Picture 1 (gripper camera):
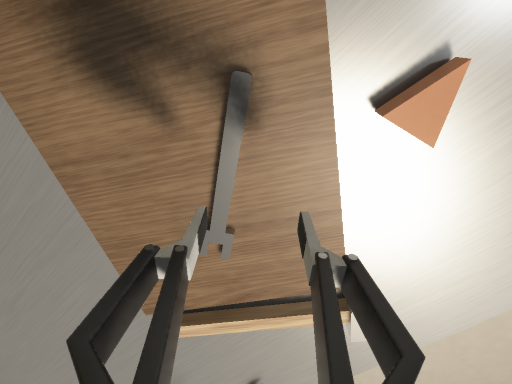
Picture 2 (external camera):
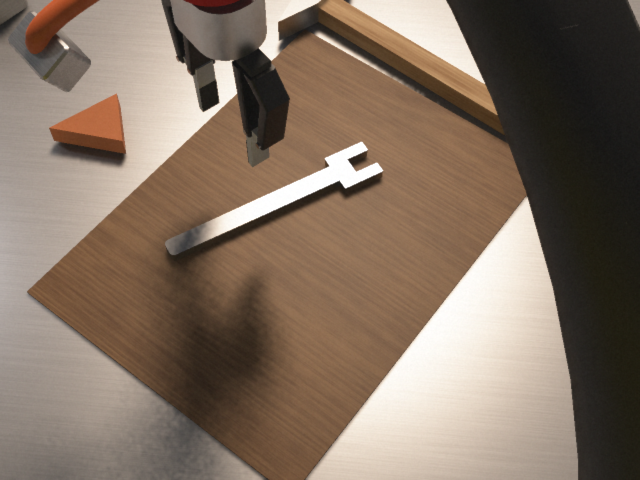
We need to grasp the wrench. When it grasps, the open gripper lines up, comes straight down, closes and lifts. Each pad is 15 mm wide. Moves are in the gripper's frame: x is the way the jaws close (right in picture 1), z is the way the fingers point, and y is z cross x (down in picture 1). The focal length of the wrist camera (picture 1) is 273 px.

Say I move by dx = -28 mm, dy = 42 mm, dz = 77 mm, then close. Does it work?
Yes.

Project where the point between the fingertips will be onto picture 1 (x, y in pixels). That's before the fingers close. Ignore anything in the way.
(224, 206)

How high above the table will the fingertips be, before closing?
7 mm
